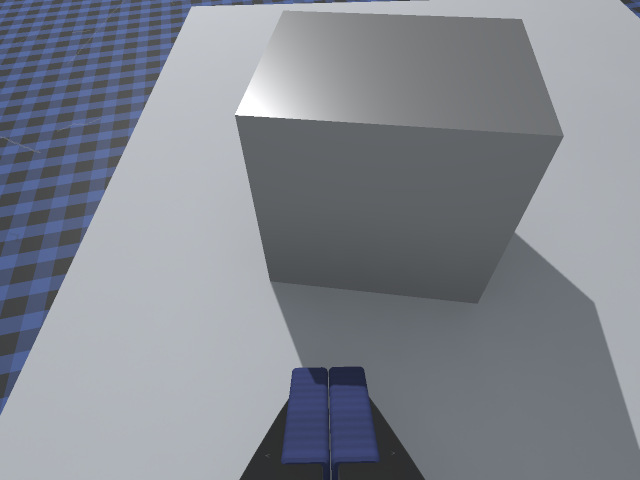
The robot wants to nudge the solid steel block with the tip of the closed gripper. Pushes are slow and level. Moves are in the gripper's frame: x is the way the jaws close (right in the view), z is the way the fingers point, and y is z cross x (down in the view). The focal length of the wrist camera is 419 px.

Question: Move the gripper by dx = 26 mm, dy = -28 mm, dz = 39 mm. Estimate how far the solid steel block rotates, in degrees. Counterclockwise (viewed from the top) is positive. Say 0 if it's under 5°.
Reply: 17
